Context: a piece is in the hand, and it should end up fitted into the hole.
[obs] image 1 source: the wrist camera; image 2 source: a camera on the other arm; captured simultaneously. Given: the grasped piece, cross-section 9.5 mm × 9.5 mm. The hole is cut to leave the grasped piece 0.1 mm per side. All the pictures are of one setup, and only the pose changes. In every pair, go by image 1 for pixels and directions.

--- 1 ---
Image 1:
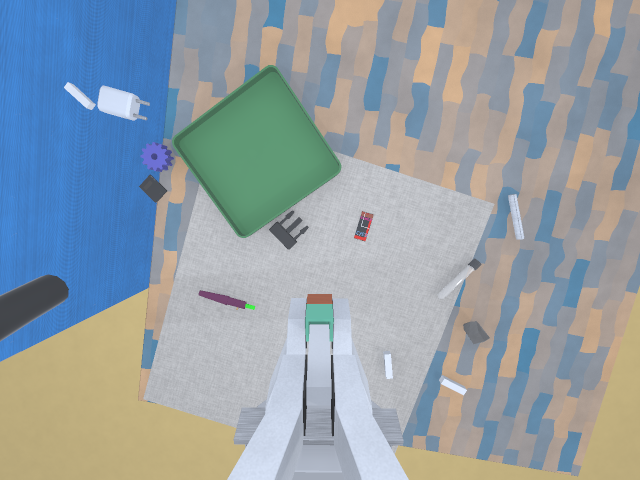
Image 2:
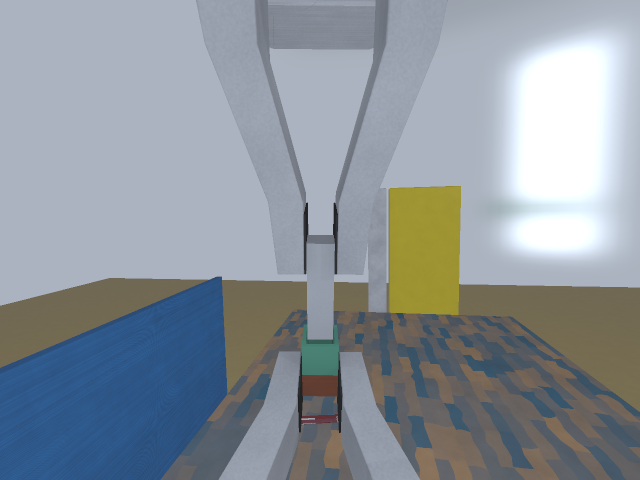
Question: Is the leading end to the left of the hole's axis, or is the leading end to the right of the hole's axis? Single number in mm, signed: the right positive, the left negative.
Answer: 0
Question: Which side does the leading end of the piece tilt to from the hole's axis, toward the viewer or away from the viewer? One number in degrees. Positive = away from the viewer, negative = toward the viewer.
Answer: 0
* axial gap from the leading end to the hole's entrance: 2 mm

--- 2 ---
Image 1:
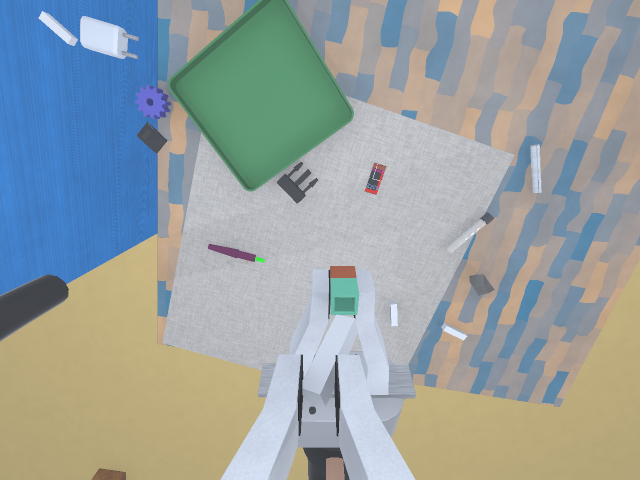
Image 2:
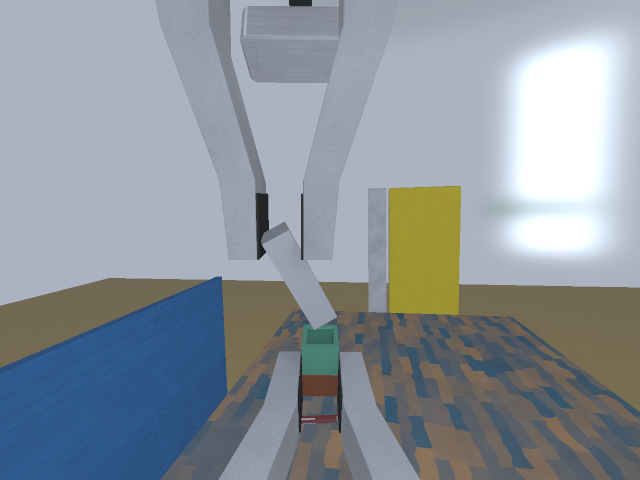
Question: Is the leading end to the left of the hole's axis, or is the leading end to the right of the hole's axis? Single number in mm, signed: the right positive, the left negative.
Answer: 1
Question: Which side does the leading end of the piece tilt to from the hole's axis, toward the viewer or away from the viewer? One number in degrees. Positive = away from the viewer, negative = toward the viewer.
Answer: -5
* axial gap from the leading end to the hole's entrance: 10 mm

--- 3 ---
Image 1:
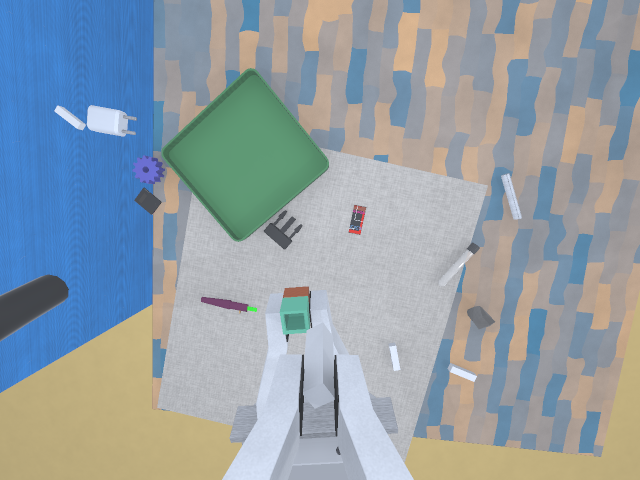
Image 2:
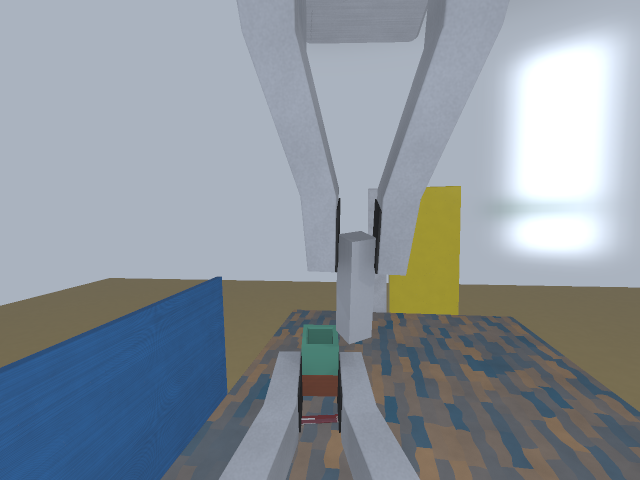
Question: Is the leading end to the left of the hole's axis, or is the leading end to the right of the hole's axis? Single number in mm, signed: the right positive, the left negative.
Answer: 13
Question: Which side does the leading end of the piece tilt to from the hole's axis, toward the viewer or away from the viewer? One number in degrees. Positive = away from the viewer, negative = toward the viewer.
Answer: 1
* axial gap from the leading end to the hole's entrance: 4 mm
